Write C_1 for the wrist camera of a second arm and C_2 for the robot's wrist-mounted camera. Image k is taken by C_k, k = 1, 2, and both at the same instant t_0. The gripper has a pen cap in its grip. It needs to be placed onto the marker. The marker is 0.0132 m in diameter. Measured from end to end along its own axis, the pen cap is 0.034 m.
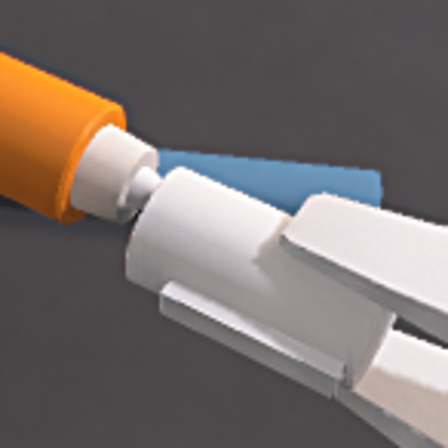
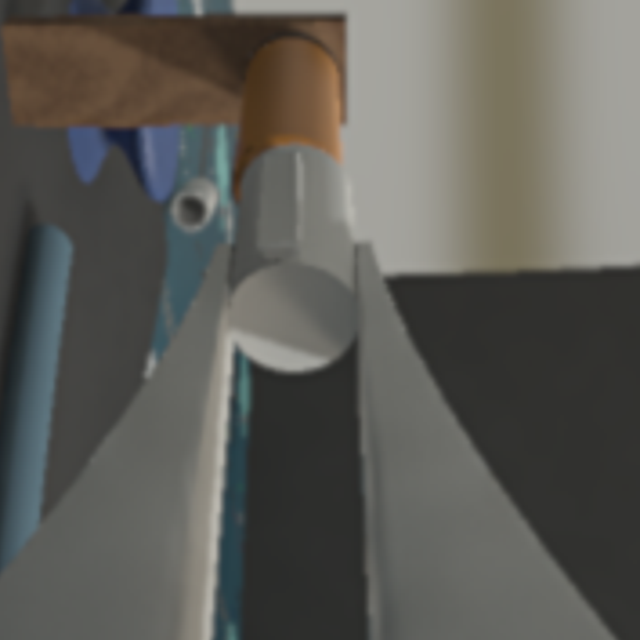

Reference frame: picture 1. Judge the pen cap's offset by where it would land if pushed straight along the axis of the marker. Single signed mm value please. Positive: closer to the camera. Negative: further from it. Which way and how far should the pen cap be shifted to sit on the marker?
-6

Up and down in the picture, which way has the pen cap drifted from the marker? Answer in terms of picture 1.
Down

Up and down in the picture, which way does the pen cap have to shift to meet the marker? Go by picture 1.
Up

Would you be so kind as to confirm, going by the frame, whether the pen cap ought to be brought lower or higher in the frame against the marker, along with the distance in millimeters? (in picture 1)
Higher, 4 mm
